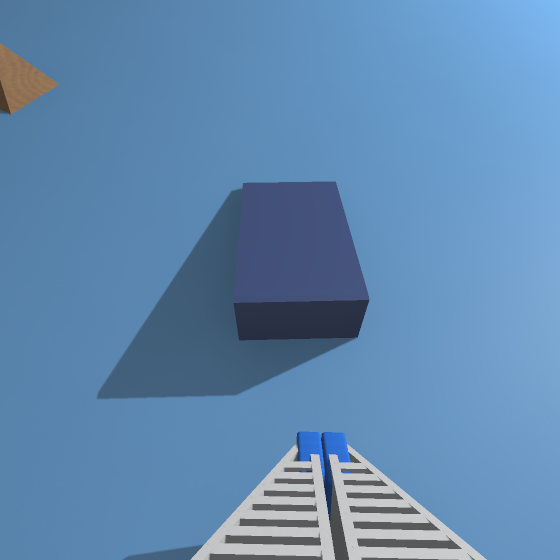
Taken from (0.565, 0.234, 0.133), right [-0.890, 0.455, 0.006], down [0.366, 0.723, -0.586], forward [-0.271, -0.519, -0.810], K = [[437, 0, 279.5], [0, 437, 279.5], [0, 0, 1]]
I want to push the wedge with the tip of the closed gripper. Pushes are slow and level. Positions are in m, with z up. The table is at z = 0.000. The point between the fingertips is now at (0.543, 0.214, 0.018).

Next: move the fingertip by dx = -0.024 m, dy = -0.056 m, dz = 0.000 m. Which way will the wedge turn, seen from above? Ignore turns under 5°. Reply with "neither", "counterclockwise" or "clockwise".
neither

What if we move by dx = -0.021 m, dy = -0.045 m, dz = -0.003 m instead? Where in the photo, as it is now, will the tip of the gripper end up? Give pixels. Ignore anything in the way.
(304, 299)

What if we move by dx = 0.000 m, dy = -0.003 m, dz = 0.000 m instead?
(312, 447)

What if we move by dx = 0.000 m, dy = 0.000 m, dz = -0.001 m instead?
(320, 462)

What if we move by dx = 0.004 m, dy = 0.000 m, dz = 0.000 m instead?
(304, 468)

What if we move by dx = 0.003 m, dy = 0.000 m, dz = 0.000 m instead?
(308, 465)
